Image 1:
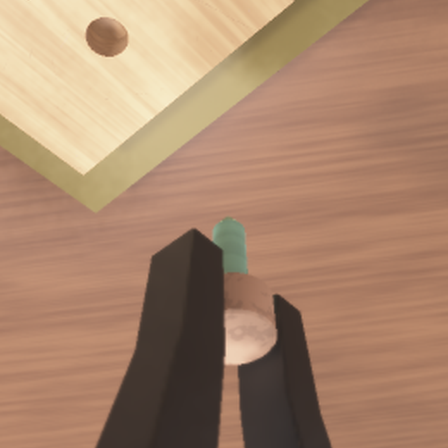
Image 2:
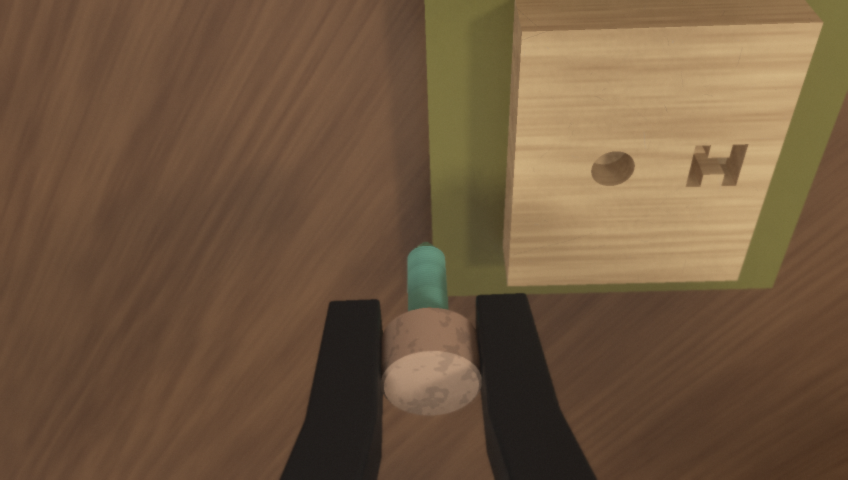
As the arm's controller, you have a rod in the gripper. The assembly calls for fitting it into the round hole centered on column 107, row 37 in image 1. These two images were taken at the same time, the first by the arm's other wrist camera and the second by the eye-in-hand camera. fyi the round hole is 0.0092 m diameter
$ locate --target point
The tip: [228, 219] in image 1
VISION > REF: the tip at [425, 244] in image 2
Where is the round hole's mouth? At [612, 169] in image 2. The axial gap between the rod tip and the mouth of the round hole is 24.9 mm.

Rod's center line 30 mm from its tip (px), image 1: [232, 324]
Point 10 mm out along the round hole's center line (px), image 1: [103, 60]
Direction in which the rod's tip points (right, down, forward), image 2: [-0.03, -0.66, 0.75]
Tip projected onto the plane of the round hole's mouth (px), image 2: [424, 166]
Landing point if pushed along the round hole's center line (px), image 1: [223, 152]
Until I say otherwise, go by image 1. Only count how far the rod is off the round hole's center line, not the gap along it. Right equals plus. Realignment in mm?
-27.4 mm
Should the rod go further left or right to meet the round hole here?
left
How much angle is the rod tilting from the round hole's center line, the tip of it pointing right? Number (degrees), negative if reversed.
1
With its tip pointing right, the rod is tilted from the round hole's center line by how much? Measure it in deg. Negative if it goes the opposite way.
1
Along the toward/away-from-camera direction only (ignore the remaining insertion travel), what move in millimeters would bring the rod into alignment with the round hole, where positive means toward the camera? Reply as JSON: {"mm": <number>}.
{"mm": 29.4}
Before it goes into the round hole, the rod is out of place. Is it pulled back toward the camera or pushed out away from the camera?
Pushed out
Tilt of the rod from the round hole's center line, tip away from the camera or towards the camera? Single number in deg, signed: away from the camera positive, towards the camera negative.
0
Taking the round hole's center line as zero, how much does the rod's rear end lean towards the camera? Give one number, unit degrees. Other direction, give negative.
0
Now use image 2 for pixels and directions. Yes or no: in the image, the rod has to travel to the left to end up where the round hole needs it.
No
